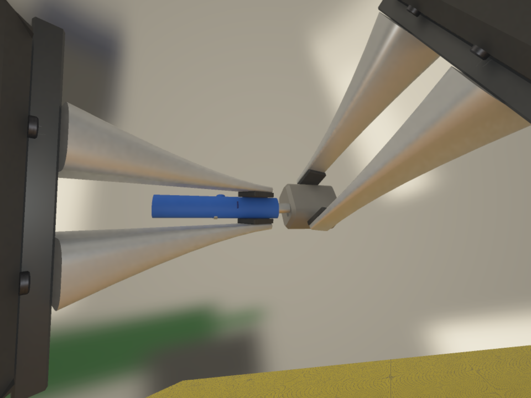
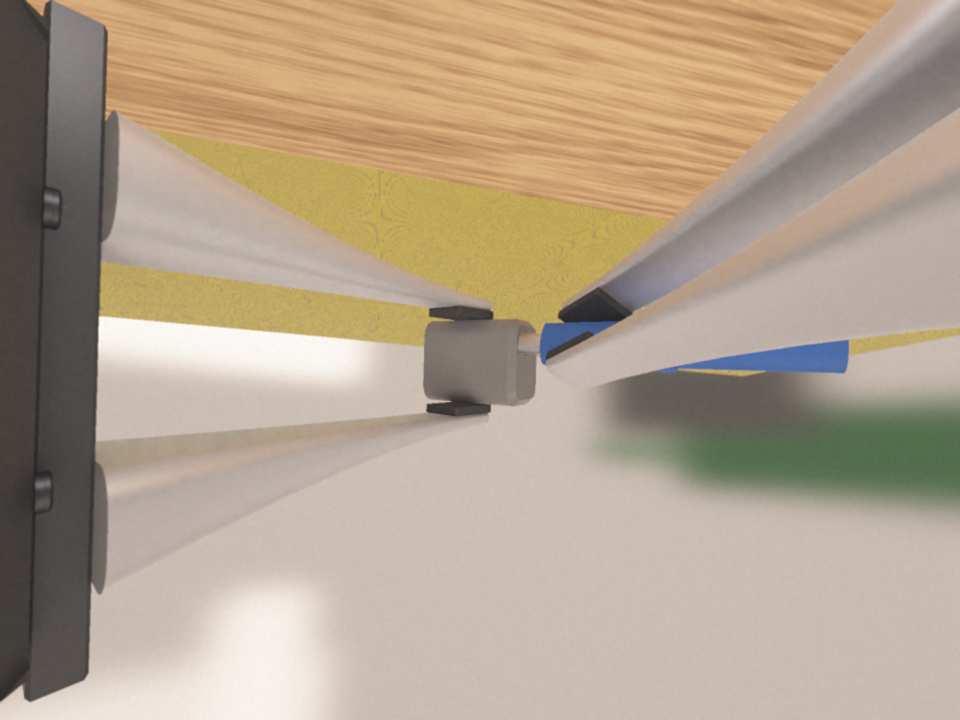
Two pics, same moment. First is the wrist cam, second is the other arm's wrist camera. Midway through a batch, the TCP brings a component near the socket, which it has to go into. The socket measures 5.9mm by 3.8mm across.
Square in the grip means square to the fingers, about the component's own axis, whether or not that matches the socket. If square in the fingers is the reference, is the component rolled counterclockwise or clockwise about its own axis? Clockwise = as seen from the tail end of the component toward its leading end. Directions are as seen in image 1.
counterclockwise
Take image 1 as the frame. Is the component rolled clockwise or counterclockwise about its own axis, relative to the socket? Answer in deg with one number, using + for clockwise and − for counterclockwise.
+16
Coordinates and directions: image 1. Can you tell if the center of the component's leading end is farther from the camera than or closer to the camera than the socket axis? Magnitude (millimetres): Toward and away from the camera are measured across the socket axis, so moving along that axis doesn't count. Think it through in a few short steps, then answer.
Image 1: leading end at (289, 208), socket at (287, 211)
Image 2: leading end at (520, 343), socket at (525, 344)
Let g be the gap along the axis, d the offset away from image 1's camera, and s the offset downward in image 1
s ≈ -2.0 mm
In image 1 it looks -0.9 mm out along the axis: 0.93 g + 0.36 d = -0.9
In image 2 it looks -0.2 mm across the axis (down is positive): 0.61 d - 0.79 s = -0.2
Solving: g = 0.2 mm, d = -2.9 mm
Answer: 2.9 mm closer
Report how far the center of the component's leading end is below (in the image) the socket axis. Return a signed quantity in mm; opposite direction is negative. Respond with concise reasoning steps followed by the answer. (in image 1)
Leading end at (289, 208), socket at (287, 211)
Gap along the axis ≈ 0.2 mm
Pushed straight in, it lands at (289, 208)
Its miss has a component of 3.6 px up in the image
Scale that way ≈ 1.8 px/mm
Offset = 3.6 / 1.8 = 2.0 mm
Answer: -2.0
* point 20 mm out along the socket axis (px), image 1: (252, 211)
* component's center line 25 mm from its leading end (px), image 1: (244, 207)
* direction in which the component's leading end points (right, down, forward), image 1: [0.96, 0.03, 0.27]
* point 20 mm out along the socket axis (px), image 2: (596, 344)
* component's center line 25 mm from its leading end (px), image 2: (614, 344)
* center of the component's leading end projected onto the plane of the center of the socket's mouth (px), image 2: (520, 343)
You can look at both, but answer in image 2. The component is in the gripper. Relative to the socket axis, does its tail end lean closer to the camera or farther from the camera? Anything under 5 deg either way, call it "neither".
neither
